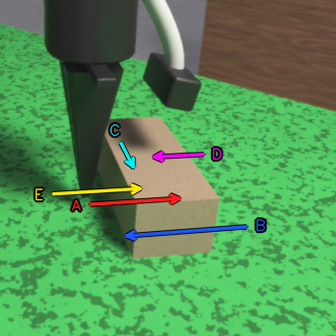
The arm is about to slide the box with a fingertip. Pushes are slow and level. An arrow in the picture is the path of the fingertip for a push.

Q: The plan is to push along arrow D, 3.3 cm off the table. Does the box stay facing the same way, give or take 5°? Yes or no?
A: No
